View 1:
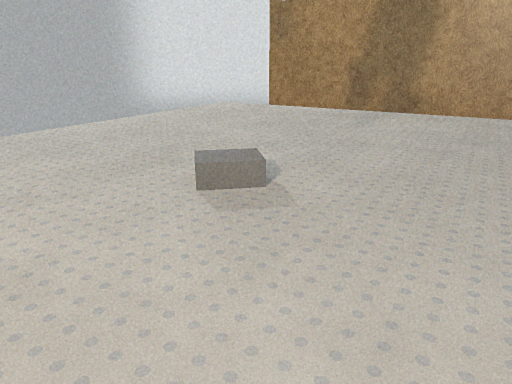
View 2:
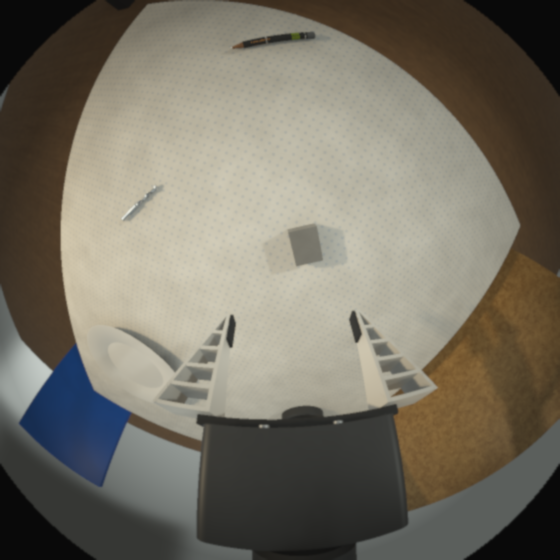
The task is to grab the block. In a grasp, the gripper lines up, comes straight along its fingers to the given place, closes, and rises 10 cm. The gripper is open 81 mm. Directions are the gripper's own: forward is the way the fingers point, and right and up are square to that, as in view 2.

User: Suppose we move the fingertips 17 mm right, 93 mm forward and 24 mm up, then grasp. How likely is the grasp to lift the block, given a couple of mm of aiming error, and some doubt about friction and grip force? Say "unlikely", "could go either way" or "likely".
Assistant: could go either way

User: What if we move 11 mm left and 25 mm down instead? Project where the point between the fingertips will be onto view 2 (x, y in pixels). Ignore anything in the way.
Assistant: (278, 338)

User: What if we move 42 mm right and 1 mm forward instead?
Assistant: (352, 313)

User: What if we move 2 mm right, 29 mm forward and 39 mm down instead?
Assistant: (292, 318)

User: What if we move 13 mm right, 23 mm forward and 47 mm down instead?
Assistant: (304, 329)
